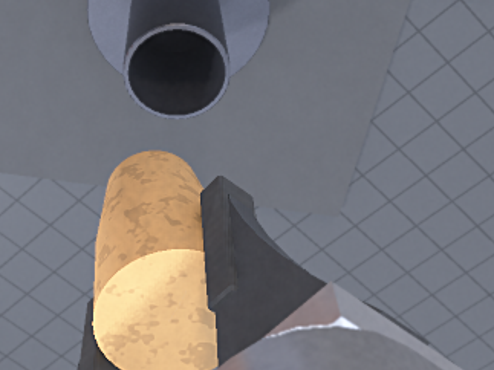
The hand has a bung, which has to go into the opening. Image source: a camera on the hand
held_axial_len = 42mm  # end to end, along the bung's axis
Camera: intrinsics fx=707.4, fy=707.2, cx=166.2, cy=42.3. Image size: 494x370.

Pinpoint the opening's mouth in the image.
(176, 73)

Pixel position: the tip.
(152, 191)

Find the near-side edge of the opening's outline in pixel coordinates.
(177, 29)

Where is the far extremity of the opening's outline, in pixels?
(176, 115)

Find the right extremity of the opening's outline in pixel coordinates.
(225, 73)

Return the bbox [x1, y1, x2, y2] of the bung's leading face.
[106, 150, 197, 230]

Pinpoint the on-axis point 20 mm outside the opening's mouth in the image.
(177, 110)

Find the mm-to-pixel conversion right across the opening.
3.6

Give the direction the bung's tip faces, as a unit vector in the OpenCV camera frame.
[-0.11, -0.33, 0.94]

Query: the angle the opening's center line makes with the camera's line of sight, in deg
28°

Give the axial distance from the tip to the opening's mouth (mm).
42.7 mm

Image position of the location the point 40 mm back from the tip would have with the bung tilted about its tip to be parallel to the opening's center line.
(148, 328)

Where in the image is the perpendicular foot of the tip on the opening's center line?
(179, 161)

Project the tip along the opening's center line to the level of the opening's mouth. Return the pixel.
(155, 99)

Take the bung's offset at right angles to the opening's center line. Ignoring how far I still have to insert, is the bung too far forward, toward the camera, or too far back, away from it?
It's too far back.

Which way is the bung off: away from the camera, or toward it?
away

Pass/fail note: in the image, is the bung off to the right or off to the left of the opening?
Off to the left

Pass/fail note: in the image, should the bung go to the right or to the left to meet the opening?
To the right

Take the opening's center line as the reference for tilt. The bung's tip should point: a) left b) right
b

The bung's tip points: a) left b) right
a

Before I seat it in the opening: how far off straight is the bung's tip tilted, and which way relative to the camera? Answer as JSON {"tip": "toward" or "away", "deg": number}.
{"tip": "away", "deg": 6}

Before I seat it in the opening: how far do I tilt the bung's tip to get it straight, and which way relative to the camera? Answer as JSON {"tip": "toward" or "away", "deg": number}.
{"tip": "toward", "deg": 6}
